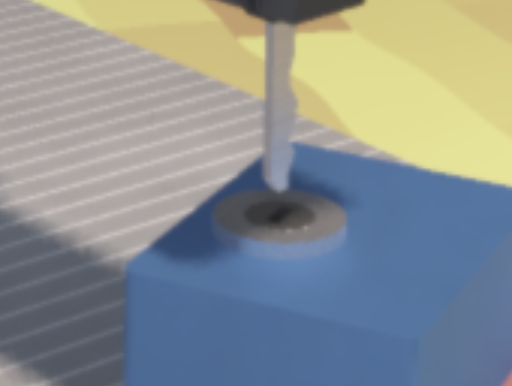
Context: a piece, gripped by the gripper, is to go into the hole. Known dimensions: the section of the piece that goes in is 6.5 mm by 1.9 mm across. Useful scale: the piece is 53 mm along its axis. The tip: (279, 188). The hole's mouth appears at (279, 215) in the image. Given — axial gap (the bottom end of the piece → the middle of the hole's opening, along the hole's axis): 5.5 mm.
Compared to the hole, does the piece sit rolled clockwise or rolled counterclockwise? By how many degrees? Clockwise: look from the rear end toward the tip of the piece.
Hard to tell from this view: probably between 42.0° clockwise and 5.0° clockwise. A closer look or another angle would help.

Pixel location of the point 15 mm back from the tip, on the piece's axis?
(281, 107)

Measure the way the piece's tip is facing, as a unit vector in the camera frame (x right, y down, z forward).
[-0.02, 0.87, 0.49]

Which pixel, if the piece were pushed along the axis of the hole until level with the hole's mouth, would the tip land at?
(278, 217)

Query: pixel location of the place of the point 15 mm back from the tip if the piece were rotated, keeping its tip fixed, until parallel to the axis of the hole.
(283, 106)

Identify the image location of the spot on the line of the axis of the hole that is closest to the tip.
(281, 186)
